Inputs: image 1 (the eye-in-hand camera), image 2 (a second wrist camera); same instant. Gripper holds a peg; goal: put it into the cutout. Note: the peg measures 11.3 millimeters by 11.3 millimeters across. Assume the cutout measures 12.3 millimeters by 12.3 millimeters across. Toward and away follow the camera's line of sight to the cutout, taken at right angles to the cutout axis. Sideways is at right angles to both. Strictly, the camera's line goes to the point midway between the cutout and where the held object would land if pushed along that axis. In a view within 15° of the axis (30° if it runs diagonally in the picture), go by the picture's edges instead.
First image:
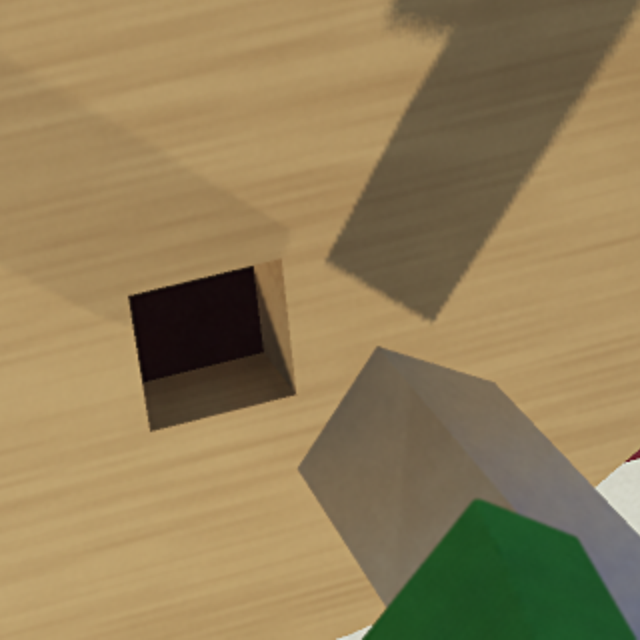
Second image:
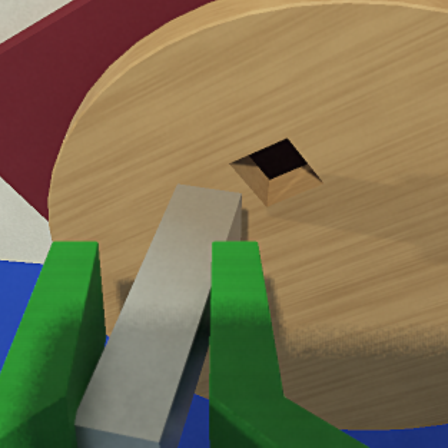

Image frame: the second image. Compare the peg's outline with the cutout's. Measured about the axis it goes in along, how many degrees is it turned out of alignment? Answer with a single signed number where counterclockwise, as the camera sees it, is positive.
-34.3 degrees
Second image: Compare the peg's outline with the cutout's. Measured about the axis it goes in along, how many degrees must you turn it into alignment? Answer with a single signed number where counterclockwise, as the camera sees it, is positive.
+34.3 degrees
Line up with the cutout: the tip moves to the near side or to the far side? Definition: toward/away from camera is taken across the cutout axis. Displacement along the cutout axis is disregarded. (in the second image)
near side
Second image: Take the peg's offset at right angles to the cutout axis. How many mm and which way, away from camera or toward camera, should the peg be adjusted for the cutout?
3 mm toward the camera.
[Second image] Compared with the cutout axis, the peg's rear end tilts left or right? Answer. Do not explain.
left
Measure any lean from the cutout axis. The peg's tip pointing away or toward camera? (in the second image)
away
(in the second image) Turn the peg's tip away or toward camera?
toward
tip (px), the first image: (396, 425)
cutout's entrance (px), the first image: (214, 346)
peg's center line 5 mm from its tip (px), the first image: (431, 470)
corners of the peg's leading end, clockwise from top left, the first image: (377, 346), (494, 382), (413, 497), (297, 468)
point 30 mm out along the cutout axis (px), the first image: (391, 600)
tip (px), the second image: (209, 214)
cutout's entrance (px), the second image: (276, 173)
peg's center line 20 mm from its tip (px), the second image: (179, 295)
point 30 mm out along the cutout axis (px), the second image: (263, 307)
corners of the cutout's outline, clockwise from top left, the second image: (228, 163), (287, 137), (324, 183), (266, 207)
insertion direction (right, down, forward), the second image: [0.11, -0.61, 0.78]
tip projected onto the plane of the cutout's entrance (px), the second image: (215, 177)
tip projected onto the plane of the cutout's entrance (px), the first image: (342, 364)
